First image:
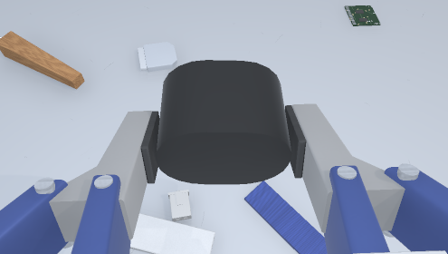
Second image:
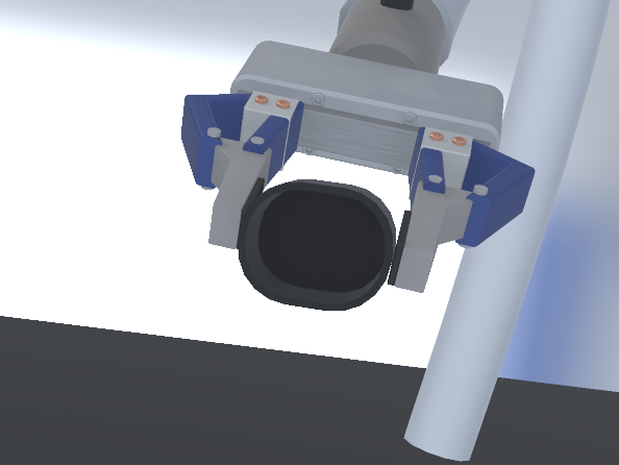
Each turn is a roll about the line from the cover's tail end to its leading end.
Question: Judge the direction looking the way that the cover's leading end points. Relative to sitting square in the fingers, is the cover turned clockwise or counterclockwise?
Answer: clockwise
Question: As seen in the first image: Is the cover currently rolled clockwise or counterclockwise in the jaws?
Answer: clockwise
